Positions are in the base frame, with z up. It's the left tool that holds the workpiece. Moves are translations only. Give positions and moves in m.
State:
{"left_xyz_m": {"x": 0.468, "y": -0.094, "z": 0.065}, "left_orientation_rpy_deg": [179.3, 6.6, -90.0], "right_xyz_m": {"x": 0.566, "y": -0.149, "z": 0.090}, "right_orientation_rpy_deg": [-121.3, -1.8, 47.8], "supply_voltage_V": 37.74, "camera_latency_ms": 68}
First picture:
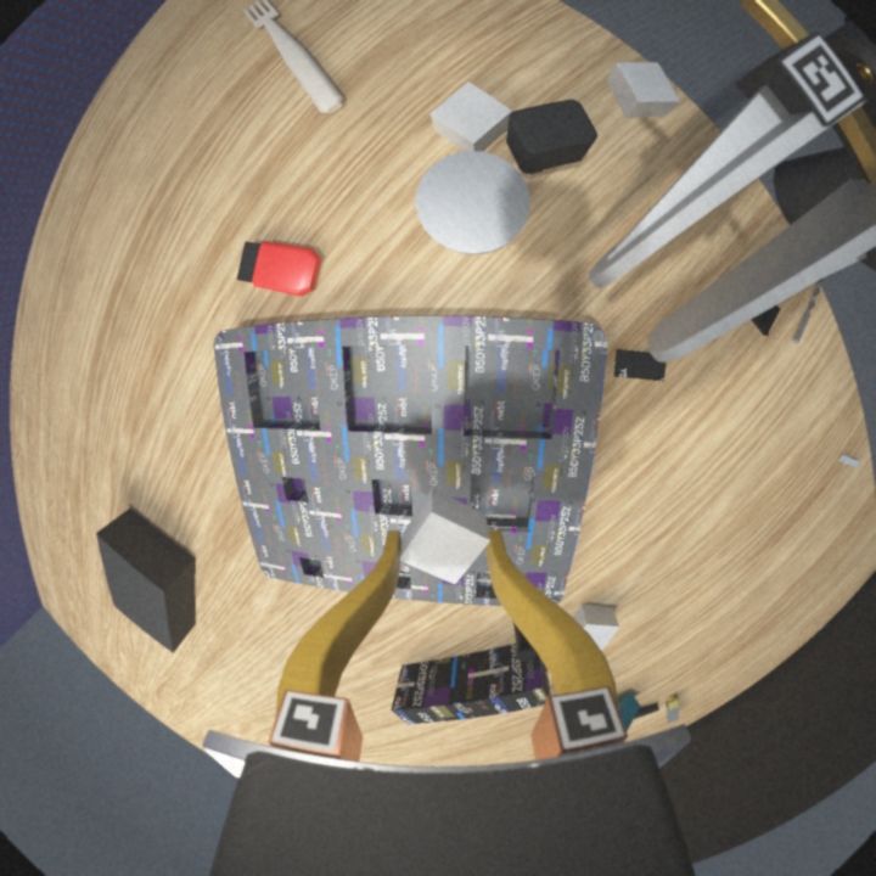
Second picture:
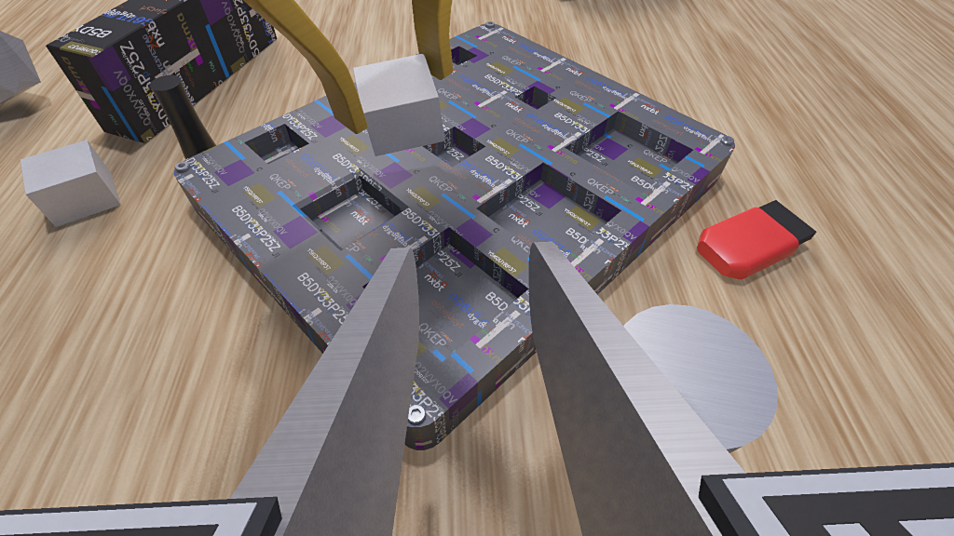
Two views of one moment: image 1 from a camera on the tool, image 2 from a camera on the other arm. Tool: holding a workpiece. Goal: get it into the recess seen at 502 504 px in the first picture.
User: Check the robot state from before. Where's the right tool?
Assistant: {"x": 0.566, "y": -0.149, "z": 0.090}
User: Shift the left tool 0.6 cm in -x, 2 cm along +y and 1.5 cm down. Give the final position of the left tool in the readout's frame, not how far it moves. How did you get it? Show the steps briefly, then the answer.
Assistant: Now at {"x": 0.468, "y": -0.094, "z": 0.065}
Move by {"x": -0.006, "y": 0.020, "z": -0.015}
x: 0.468 - 0.006 = 0.462
y: -0.094 + 0.020 = -0.074
z: 0.065 - 0.015 = 0.050
Answer: {"x": 0.462, "y": -0.074, "z": 0.050}
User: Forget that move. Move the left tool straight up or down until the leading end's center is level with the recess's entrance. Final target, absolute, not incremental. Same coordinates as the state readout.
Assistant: {"x": 0.468, "y": -0.094, "z": 0.035}
